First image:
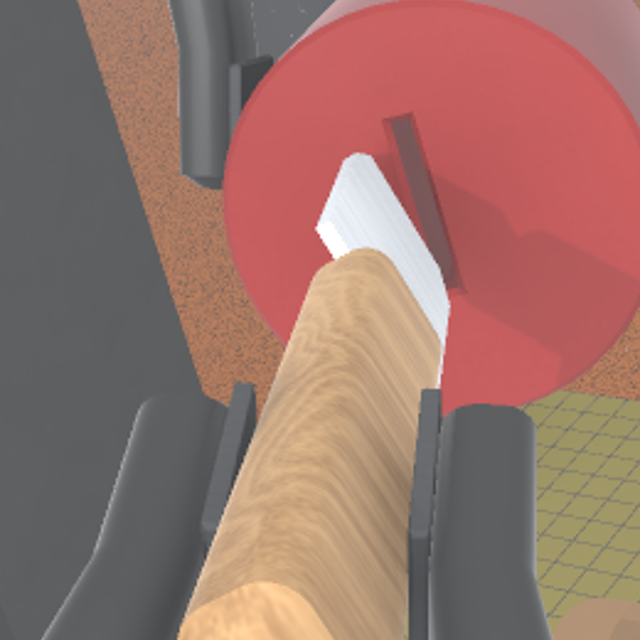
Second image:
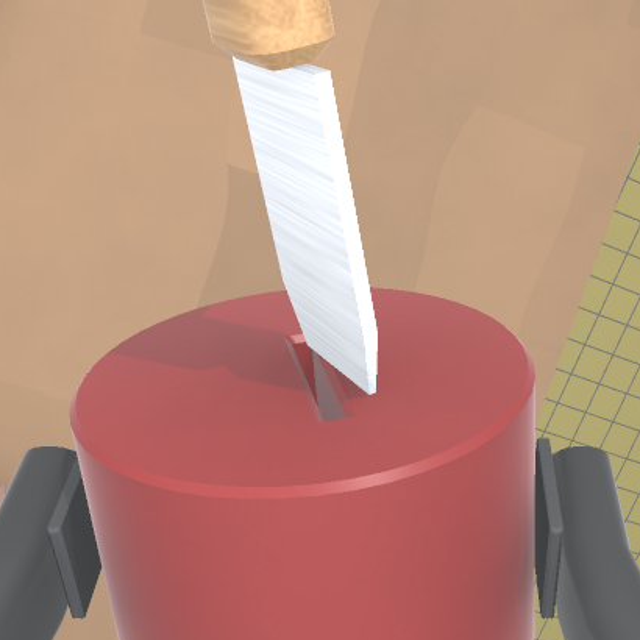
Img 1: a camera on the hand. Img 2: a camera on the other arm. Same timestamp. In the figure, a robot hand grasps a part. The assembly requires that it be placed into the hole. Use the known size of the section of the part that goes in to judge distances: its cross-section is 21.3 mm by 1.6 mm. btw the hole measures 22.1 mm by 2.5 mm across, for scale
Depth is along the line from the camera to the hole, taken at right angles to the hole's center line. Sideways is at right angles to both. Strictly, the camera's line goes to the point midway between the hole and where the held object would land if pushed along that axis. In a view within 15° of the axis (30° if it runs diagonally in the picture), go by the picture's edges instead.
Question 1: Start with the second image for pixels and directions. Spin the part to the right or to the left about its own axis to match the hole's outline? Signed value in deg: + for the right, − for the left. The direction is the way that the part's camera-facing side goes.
-15
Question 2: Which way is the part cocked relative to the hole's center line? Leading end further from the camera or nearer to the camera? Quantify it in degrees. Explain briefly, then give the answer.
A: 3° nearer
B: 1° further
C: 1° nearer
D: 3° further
If it were straight, the part would be seen about 65° from end-on
It's seen about 62° from end-on
Its back end leans 65 - 62 = 3° nearer to the camera, so its leading end points further from the camera
Final answer: D
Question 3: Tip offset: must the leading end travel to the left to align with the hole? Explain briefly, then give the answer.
Leading end at (340, 367), hole at (316, 373)
Gap along the axis ≈ 0.2 mm
Pushed straight in, it lands at (340, 369)
Its miss has a component of 23.6 px to the right
Scale that way ≈ 8.65 px/mm
Offset = 23.6 / 8.65 = 2.7 mm
Final answer: Yes
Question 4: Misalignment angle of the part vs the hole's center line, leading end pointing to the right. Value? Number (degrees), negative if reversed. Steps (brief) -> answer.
Leading end at (340, 367)
30 mm back along its center line: (287, 112)
If it were straight, that would be at (316, 106)
The difference has a component of 30.0 px to the left
At about 9.77 px/mm, that's 30.0 / 9.77 = 3.1 mm
Its back end leans asin(3.1 / 30) = 6° that way, so its leading end points to the right
Final answer: 6
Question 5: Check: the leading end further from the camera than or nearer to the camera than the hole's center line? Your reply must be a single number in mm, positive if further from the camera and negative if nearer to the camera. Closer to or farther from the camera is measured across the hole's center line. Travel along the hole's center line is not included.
0.5
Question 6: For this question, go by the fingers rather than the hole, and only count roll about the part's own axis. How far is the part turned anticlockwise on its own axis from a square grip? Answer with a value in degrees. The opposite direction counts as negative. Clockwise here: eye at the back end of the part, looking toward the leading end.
31
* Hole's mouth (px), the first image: (424, 208)
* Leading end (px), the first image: (402, 214)
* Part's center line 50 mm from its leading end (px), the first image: (365, 366)
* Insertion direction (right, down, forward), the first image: [0.13, -0.37, 0.92]
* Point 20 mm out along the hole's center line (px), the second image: (300, 205)
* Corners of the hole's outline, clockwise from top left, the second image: (291, 338), (310, 335), (346, 414), (324, 417)
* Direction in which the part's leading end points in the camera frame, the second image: [0.14, 0.86, 0.49]
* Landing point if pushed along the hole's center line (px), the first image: (403, 213)
